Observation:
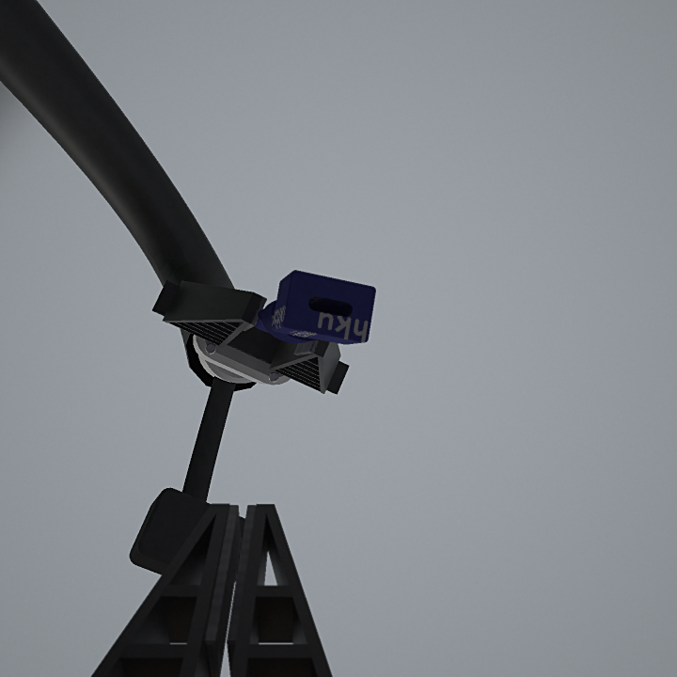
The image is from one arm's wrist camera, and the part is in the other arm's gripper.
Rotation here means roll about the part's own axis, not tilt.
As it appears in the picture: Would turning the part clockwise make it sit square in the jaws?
Yes
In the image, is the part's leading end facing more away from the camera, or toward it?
Toward
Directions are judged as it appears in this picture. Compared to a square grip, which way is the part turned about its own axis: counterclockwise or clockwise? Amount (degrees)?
Counterclockwise, 15°
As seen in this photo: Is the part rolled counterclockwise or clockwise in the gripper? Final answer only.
Counterclockwise
